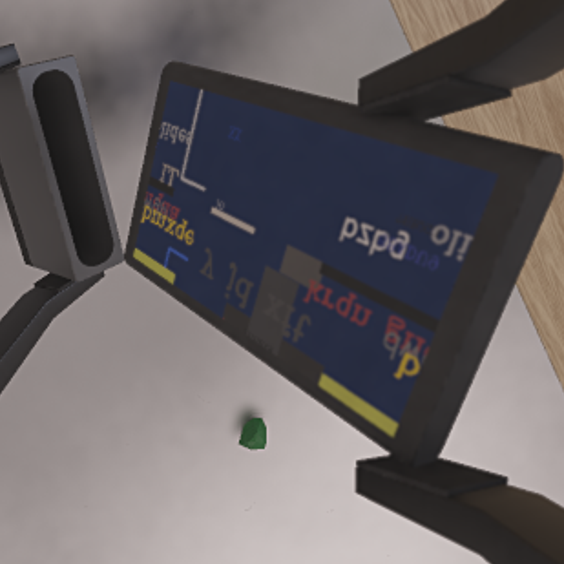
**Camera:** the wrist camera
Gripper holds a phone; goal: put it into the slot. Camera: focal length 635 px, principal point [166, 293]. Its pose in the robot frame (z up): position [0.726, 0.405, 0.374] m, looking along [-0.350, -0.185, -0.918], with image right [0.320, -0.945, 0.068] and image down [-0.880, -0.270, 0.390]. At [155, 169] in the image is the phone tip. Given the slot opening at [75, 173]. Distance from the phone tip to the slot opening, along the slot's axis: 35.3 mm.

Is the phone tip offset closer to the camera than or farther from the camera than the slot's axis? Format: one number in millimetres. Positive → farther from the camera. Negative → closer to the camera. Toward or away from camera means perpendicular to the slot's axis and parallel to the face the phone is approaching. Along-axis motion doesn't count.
5.6

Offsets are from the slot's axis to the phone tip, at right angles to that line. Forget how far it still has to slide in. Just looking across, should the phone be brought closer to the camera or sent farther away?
closer

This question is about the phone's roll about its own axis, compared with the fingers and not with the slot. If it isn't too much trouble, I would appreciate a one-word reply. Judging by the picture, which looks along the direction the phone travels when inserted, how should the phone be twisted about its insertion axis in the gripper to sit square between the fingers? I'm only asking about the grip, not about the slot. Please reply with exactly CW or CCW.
CW

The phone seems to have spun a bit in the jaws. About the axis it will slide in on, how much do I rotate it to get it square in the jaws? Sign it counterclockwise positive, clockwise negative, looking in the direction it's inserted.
-2°

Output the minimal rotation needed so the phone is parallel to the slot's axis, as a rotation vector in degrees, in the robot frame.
[0, 12, 7]

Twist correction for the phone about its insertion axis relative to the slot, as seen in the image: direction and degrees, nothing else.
counterclockwise 21°

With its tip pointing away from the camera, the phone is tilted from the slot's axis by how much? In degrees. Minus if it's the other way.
1

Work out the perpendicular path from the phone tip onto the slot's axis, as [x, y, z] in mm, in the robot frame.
[-2.9, 4.1, 3.5]

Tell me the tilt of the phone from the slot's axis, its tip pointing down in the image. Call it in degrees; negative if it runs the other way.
-13

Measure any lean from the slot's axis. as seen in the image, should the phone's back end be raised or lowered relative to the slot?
it should be raised.

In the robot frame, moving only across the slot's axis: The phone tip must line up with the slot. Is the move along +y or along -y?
+y
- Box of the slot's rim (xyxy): [27, 65, 117, 272]
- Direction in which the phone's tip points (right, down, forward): [-0.56, -0.40, 0.73]
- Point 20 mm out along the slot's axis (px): [109, 175]
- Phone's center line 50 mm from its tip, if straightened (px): [289, 176]
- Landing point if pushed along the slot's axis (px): [91, 166]
